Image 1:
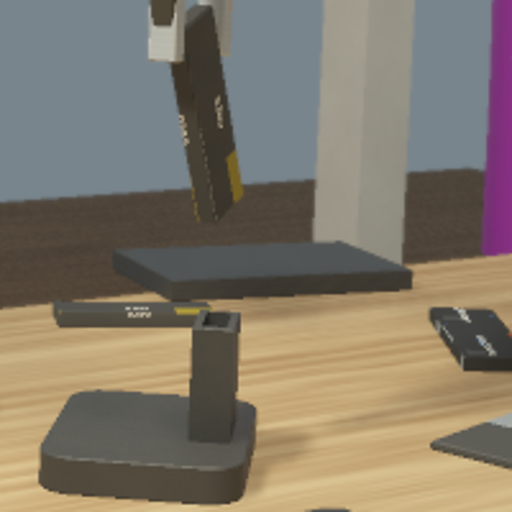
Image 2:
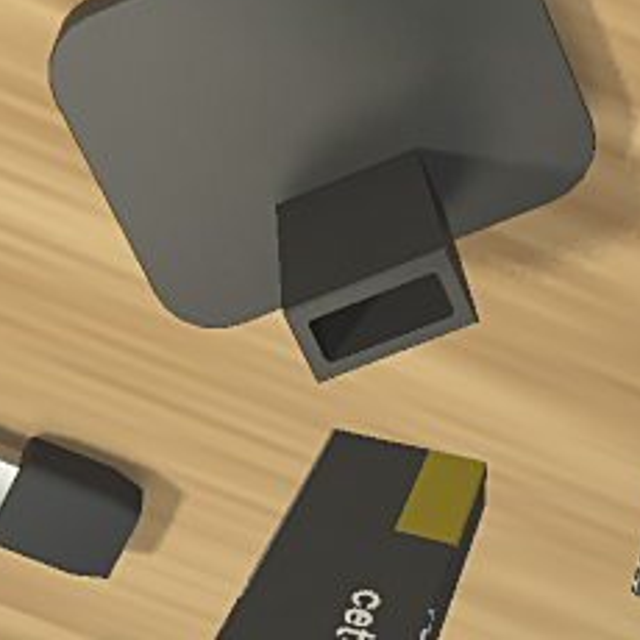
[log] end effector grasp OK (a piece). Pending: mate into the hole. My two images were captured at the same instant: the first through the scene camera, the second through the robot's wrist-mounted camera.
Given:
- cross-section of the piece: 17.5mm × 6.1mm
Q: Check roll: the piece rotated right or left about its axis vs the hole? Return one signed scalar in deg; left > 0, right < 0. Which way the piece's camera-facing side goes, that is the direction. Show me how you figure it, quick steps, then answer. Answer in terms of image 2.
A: Across its tip, its midline runs from [337, 449] to [482, 481]
Matched to the hole, that would run from [343, 475] to [477, 454]
So it's rolled about 24° right
So: -24

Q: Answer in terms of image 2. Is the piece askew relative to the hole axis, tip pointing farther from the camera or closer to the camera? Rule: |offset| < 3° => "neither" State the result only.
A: Farther

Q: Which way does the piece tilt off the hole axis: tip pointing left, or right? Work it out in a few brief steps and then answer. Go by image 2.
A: Tip at [408, 465]
20 mm back along its center line: [356, 579]
If it were straight, that would be at [432, 592]
The difference has a component of 72.5 px left
At about 10.22 px/mm, that's 72.5 / 10.22 = 7.1 mm
Its back end leans asin(7.1 / 20) = 21° that way, so its tip points right
So: Right
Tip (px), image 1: [221, 209]
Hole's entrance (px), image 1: [217, 319]
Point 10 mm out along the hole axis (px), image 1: [218, 284]
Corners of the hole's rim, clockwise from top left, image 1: [207, 311], [231, 313], [227, 327], [201, 325]
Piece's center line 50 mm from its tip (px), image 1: [193, 48]
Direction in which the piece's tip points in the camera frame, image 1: [0.17, 0.91, 0.39]
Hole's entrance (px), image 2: [381, 318]
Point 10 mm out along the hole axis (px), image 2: [389, 359]
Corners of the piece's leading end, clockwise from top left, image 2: [338, 429], [483, 461], [481, 501], [337, 468]
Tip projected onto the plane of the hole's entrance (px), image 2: [380, 317]
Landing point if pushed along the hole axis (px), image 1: [216, 319]
